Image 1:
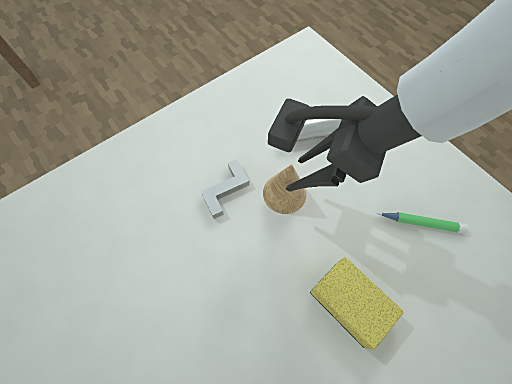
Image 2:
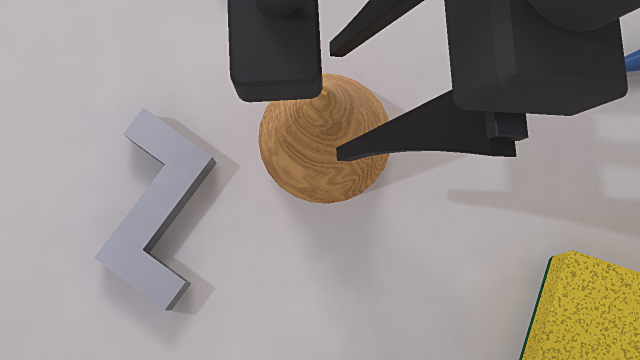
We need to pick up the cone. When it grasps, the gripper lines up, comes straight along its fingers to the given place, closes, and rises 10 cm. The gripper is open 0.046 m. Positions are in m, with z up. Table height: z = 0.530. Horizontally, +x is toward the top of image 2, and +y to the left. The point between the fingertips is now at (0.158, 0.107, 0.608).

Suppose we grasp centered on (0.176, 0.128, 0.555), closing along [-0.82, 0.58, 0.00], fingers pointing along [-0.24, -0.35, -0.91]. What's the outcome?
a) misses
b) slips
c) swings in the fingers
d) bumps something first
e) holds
d
